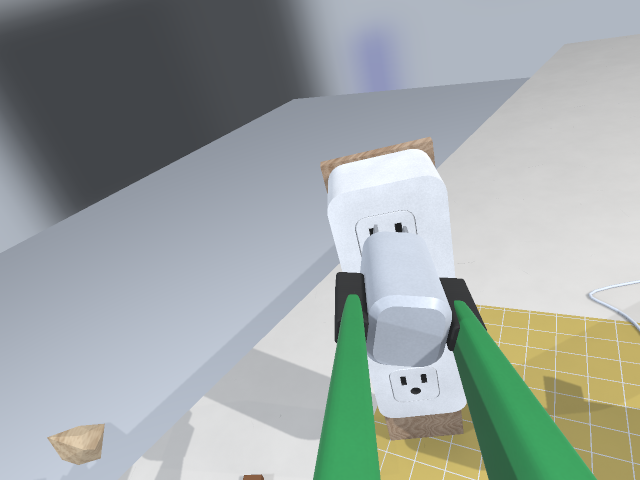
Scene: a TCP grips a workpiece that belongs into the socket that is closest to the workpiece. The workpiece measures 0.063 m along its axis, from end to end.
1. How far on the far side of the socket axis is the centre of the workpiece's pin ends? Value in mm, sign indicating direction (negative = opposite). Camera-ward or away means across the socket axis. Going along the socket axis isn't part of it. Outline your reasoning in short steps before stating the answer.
Leading end at x=387, y=241, socket at x=387, y=241
Gap along the axis ≈ 20.6 mm
Pushed straight in, it lands at x=383, y=219
Its miss has a component of 22.1 px to the near side
Scale that way ≈ 1.71 px/mm
Offset = 22.1 / 1.71 = 12.9 mm
=> -12.9

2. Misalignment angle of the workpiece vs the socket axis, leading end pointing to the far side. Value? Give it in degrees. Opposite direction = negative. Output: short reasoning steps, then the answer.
Leading end at x=387, y=241
50 mm back along its center line: x=402, y=311
If it were straight, that would be at x=403, y=317
The difference has a component of 5.9 px to the near side
At about 2.19 px/mm, that's 5.9 / 2.19 = 2.7 mm
Its back end leans asin(2.7 / 50) = 3° that way, so its leading end points to the far side
=> 3

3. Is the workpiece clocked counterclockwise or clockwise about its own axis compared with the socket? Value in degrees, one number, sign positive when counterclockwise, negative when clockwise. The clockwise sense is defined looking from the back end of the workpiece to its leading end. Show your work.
Across its leading end, its midline runs from x=371, y=240 to x=403, y=242
Matched to the socket, that would run from x=372, y=244 to x=403, y=238
So it's rolled about 16° clockwise
=> -16

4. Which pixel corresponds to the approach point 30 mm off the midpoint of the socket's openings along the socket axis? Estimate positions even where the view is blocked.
x=395, y=276

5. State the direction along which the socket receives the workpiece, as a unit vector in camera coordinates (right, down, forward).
[0.07, -0.53, 0.85]
